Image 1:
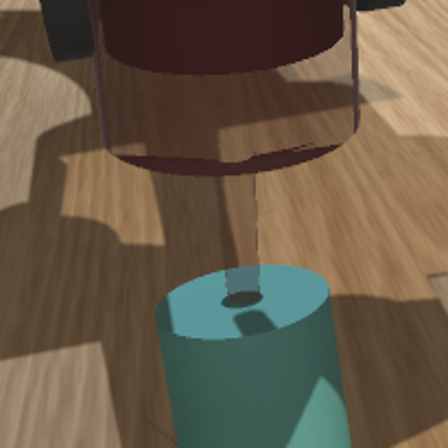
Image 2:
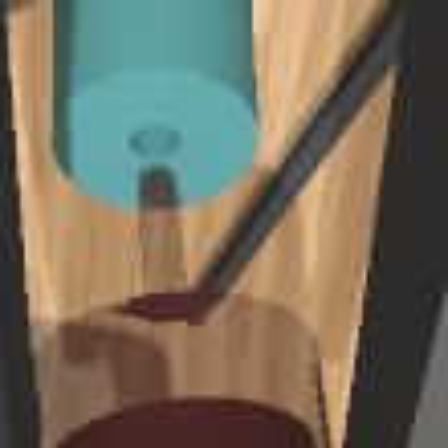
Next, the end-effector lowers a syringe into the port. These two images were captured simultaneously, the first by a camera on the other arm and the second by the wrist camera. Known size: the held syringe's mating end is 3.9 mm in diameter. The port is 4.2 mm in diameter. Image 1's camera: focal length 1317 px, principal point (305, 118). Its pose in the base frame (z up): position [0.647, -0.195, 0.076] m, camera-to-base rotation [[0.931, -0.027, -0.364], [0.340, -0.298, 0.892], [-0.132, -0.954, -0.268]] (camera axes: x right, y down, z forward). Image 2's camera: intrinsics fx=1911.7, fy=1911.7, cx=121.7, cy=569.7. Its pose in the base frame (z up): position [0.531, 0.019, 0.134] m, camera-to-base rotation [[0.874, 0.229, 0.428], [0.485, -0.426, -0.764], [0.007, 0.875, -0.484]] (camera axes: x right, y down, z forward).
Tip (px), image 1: (243, 296)
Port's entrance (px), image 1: (242, 299)
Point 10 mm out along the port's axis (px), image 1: (227, 204)
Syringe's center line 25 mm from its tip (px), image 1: (225, 48)
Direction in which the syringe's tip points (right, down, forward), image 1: [0.05, 0.93, 0.36]
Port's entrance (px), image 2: (155, 142)
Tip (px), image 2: (155, 180)
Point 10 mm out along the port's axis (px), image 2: (157, 236)
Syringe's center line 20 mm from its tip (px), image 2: (176, 390)
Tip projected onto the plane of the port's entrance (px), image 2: (155, 166)
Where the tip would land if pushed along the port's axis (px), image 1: (246, 311)

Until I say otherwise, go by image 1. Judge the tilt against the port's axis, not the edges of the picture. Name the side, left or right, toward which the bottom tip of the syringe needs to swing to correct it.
right

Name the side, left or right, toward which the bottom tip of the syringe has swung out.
left

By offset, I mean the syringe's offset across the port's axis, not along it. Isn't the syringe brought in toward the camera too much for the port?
Yes

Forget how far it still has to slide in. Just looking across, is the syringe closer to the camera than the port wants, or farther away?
closer

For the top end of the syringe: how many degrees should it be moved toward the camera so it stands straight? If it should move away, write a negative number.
-6°

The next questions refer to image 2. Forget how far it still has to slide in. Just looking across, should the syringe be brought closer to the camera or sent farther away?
closer

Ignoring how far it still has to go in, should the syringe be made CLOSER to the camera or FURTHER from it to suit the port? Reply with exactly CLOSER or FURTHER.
CLOSER

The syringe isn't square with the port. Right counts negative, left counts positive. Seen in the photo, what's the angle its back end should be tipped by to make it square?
4°
